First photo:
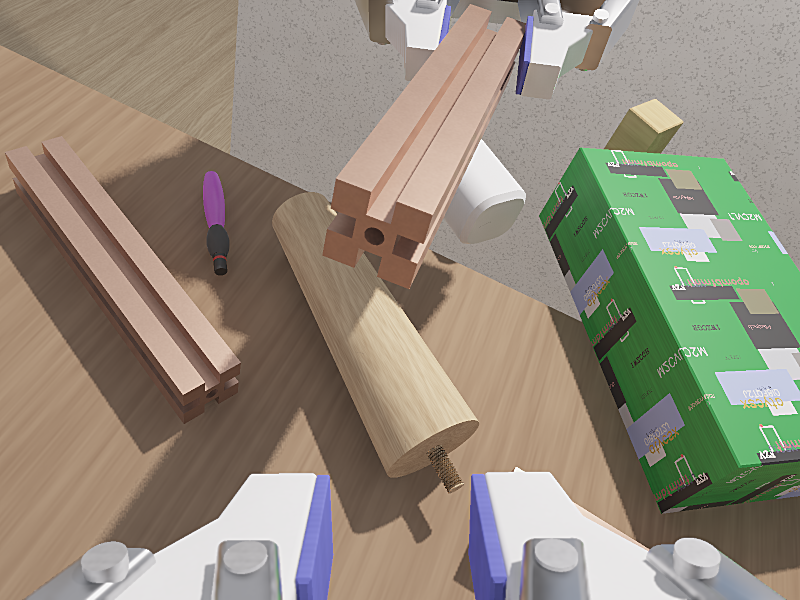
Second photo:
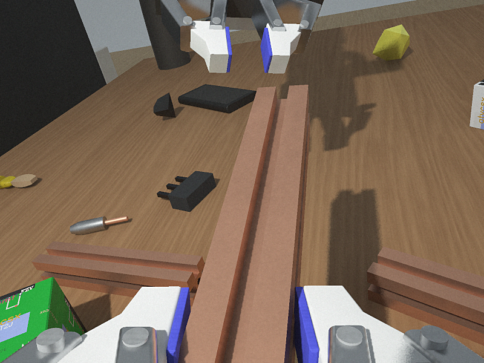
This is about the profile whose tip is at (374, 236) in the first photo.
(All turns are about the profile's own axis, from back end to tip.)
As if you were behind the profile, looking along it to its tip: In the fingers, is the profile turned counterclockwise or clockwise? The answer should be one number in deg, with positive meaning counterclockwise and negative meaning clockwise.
8.3
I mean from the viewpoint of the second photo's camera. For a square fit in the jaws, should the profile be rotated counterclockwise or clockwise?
clockwise
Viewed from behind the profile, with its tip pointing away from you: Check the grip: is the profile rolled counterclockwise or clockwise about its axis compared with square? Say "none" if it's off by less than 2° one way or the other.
counterclockwise
